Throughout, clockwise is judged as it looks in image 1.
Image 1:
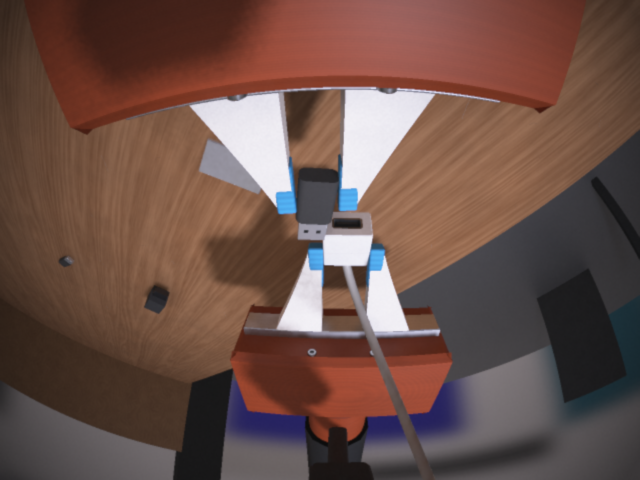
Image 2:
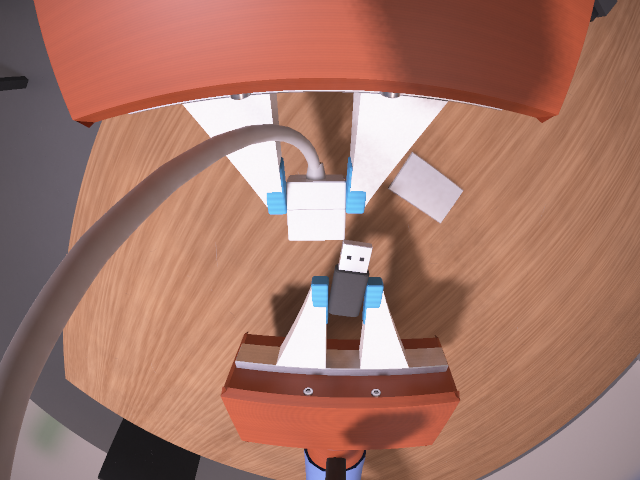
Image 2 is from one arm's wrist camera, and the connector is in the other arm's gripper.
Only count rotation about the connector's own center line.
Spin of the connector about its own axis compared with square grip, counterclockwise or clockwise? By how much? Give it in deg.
0 deg
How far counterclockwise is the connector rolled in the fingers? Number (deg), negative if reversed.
0
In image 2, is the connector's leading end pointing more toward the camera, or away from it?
toward
